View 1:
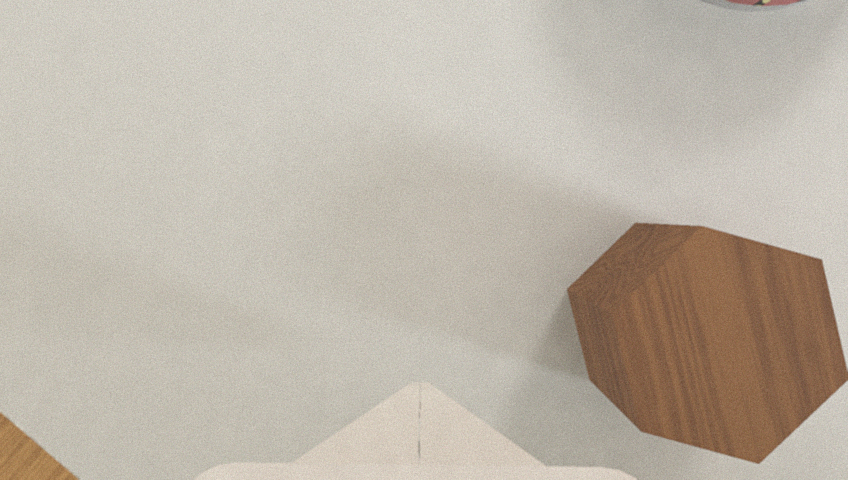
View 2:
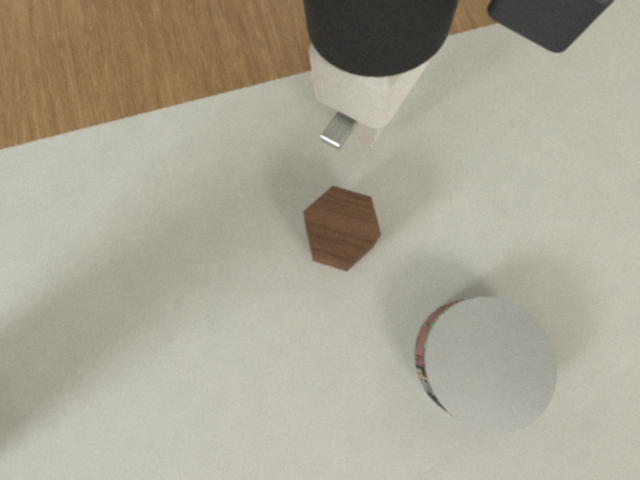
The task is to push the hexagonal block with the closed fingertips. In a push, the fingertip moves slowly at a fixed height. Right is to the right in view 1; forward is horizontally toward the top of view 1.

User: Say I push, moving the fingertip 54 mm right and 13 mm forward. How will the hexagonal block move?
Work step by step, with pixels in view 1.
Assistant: The push goes from (419, 393) to (627, 346).
In view 1, it goes mostly right.
The center of mass is at (689, 328).
The push's line passes through the center of mass.
Pushing right, through the center of mass, slides it with almost no turn.
Answer: It slides along with almost no turn.

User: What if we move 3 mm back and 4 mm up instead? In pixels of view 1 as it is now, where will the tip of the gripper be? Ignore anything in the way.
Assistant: (419, 410)
